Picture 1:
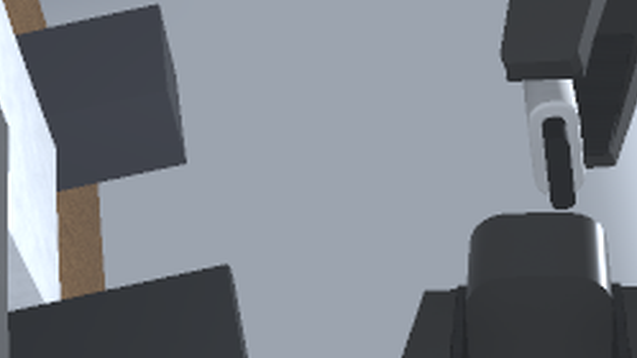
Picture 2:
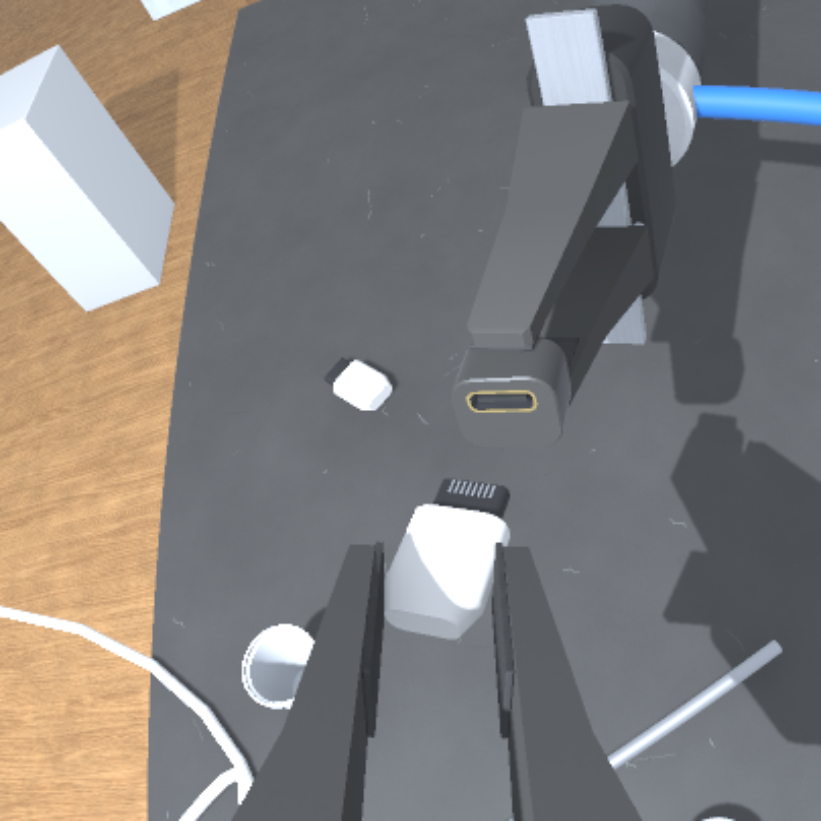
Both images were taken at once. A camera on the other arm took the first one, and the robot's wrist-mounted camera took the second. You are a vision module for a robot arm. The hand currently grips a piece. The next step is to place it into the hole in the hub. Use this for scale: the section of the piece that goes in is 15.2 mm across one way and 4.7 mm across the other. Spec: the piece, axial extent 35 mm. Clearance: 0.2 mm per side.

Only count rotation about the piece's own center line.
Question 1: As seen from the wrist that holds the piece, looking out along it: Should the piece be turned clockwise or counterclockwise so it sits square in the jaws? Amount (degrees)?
11° clockwise
